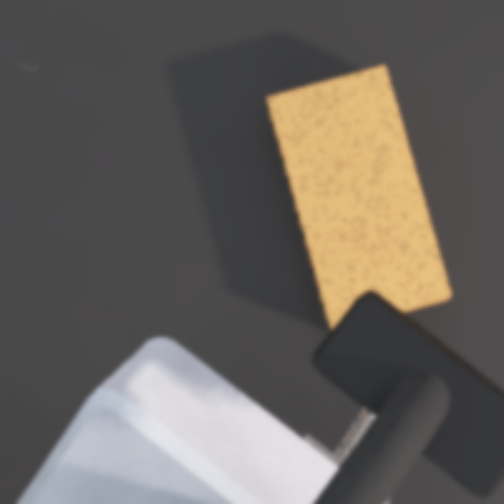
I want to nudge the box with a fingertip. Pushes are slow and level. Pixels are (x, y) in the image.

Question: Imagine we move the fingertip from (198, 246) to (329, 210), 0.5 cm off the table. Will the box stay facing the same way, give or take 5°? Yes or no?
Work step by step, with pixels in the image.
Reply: In the image, it goes mostly right.
The center of mass is at (357, 200).
The push's line passes through the center of mass.
Pushing right, through the center of mass, slides it with almost no turn.
Answer: Yes
